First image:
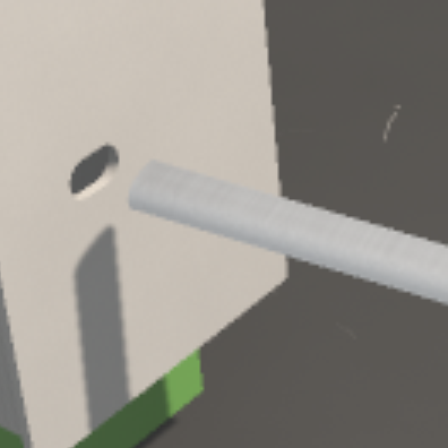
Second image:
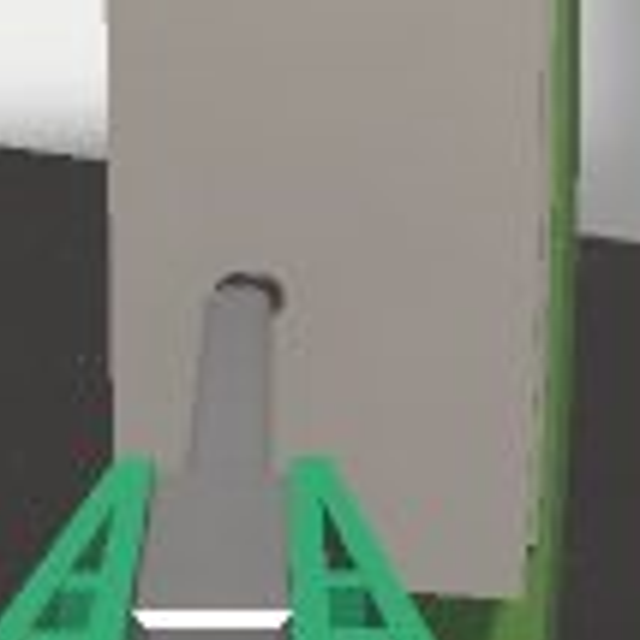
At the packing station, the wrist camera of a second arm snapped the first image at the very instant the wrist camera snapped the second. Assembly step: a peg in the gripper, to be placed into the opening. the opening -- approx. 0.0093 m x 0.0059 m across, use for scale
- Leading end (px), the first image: (142, 184)
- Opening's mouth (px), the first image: (94, 172)
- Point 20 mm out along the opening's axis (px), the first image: (210, 216)
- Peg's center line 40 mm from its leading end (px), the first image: (428, 269)
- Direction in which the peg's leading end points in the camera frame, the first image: [-0.93, -0.28, 0.25]
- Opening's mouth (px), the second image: (249, 296)
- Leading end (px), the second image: (237, 306)
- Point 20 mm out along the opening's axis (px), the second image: (205, 330)
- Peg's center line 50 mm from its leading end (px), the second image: (227, 481)
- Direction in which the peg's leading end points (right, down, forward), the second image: [0.06, -0.28, 0.96]
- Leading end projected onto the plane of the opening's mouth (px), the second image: (254, 293)
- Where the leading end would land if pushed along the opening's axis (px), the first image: (97, 167)
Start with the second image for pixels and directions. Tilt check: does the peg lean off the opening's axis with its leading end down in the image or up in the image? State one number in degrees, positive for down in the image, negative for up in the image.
-7
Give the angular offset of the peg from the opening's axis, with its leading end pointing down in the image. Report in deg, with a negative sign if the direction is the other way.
-7
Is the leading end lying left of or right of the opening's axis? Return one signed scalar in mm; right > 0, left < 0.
0.6
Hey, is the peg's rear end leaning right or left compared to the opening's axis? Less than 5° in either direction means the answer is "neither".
Right
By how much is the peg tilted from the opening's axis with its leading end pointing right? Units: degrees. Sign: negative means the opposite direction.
-14
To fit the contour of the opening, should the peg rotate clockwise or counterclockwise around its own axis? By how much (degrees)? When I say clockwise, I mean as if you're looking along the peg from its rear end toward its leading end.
0°
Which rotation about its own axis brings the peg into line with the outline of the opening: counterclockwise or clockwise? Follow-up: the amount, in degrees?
0°
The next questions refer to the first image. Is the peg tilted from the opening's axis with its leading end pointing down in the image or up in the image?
Down
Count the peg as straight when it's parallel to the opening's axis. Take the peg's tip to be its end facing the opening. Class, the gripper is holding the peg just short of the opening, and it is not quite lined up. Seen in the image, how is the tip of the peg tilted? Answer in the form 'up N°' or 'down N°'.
down 4°
